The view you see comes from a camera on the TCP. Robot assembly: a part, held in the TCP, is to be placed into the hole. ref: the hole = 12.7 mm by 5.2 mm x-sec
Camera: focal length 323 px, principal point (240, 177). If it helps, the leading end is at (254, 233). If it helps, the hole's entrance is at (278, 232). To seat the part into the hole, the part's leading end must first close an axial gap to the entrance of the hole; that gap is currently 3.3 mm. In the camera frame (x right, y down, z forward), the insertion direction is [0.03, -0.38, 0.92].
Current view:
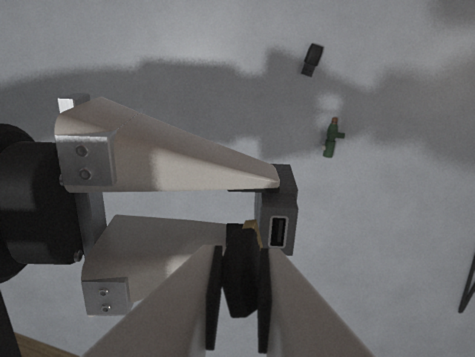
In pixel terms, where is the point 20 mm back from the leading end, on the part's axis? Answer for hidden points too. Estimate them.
(245, 265)
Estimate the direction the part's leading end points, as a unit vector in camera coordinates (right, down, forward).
[0.18, -0.33, 0.93]
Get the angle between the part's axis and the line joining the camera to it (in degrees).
30°
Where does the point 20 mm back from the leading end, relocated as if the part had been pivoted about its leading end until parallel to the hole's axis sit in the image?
(254, 268)
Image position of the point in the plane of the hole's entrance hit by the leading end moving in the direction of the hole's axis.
(254, 229)
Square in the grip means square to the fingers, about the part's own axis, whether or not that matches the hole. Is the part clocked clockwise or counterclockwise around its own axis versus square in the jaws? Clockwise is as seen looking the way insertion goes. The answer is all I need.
counterclockwise
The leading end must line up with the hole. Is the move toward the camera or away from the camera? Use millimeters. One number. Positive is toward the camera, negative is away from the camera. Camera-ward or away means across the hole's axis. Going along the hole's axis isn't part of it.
-2.1
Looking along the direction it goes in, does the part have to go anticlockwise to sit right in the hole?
No
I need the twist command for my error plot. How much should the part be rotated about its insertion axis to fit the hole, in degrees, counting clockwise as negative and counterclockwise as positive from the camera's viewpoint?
-15°
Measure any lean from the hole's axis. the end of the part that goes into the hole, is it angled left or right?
right
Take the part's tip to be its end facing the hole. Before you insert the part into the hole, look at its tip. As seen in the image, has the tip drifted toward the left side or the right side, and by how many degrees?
The right side, 8 degrees
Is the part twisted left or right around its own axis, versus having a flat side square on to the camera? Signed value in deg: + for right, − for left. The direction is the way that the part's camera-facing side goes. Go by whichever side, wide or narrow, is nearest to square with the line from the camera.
-26
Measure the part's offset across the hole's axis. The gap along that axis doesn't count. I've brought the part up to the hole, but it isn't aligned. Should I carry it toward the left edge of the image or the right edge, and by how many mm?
The right edge, 9.1 mm
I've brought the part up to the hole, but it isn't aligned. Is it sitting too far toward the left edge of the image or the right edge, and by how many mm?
The left edge, 9.1 mm
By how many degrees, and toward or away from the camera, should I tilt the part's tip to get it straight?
3 degrees, toward the camera.
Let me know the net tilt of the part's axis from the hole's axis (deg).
9°
